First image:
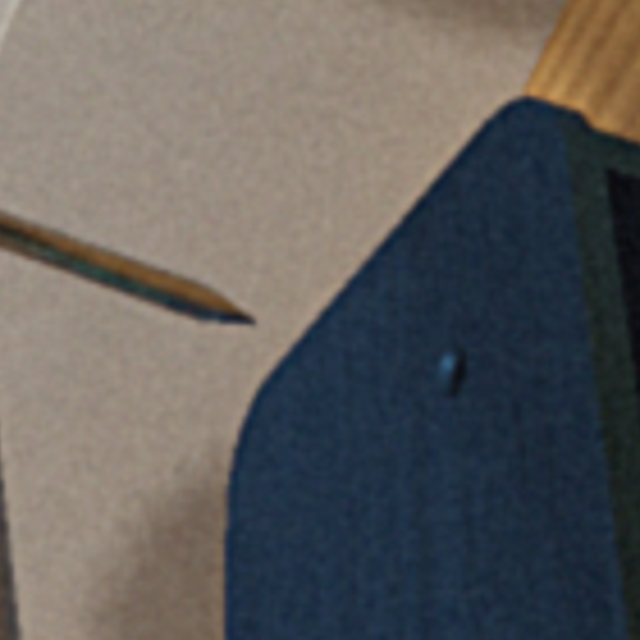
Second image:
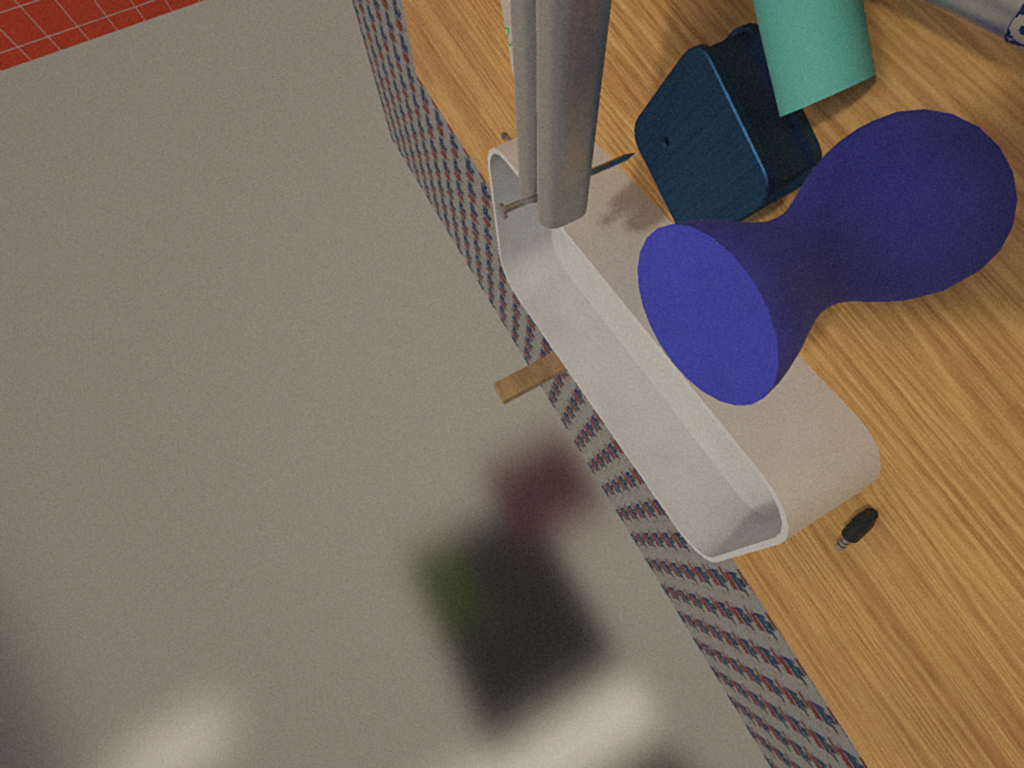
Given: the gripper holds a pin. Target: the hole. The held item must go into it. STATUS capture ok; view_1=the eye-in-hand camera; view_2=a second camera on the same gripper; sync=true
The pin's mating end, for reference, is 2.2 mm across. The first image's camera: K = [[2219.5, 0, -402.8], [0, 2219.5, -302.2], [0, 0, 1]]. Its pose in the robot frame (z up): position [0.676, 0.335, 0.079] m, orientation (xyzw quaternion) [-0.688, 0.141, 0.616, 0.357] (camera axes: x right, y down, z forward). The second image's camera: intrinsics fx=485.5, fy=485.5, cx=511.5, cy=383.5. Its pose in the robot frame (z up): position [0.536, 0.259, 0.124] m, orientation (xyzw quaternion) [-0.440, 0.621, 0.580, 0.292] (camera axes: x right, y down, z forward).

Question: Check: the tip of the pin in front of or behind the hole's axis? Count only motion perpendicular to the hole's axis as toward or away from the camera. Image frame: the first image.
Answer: in front
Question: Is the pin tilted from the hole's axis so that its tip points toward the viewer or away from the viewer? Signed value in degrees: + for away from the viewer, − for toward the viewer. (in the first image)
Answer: +1
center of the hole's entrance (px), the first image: (452, 372)
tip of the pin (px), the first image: (255, 323)
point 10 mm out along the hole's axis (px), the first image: (294, 319)
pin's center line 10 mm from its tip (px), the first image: (98, 265)
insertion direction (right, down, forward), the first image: [0.95, 0.32, -0.01]
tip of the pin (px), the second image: (634, 153)
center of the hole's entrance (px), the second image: (666, 142)
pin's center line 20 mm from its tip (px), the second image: (580, 177)
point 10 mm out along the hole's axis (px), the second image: (640, 154)
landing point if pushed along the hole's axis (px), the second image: (667, 138)
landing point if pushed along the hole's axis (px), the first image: (458, 391)
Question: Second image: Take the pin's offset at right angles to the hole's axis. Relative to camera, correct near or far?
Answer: Far
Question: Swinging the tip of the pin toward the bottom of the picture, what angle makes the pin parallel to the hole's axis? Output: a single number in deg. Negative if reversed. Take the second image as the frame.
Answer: -1
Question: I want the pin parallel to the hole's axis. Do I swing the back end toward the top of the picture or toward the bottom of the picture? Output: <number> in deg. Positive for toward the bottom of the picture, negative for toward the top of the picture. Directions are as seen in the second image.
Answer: +1
